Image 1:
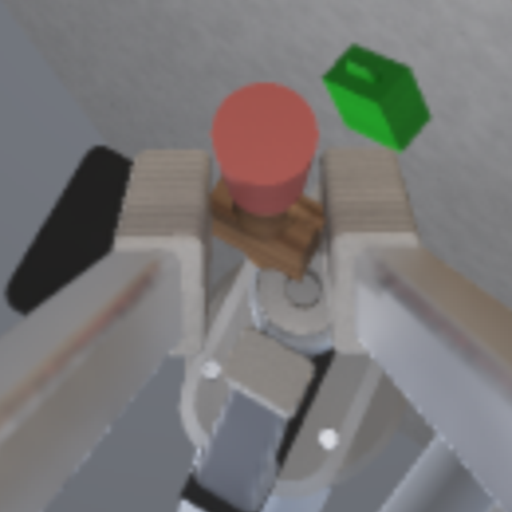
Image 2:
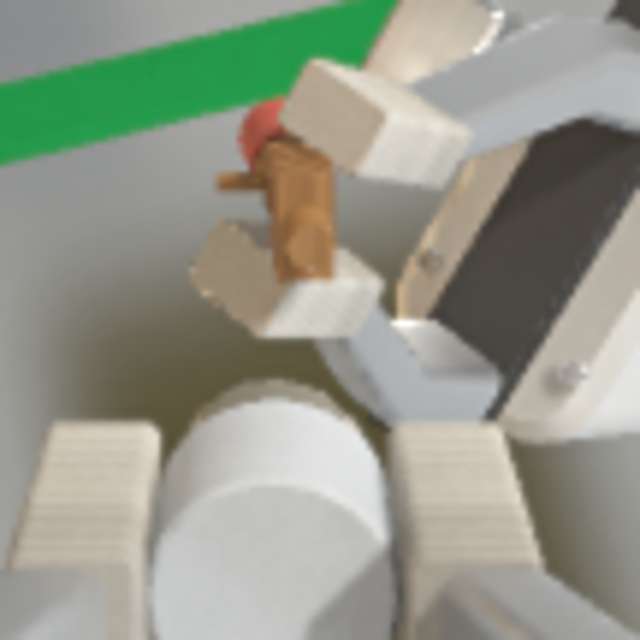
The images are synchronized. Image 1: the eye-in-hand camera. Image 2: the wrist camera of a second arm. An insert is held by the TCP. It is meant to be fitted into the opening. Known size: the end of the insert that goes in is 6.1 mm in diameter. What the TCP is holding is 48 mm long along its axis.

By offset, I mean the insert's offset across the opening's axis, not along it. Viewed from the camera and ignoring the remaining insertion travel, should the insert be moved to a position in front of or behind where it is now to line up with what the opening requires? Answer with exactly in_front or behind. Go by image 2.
behind

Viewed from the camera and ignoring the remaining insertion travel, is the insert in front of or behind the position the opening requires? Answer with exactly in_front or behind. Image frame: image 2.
in_front

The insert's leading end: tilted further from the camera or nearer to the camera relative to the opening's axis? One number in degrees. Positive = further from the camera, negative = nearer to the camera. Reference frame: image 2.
2

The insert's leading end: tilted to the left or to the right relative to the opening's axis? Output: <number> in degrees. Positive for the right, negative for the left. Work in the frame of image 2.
5

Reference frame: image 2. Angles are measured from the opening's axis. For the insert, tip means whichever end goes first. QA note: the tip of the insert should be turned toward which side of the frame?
Left
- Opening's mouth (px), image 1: (303, 286)
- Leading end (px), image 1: (266, 248)
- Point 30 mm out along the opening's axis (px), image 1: (306, 259)
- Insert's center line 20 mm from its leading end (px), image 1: (266, 207)
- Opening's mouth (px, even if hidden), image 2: (273, 466)
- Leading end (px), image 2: (311, 248)
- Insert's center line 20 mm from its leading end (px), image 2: (296, 196)
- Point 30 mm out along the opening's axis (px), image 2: (273, 347)
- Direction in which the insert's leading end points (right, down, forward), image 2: [0.08, 0.23, -0.97]
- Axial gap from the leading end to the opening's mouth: 0.0514 m
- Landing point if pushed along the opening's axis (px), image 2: (323, 421)
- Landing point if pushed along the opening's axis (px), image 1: (270, 297)
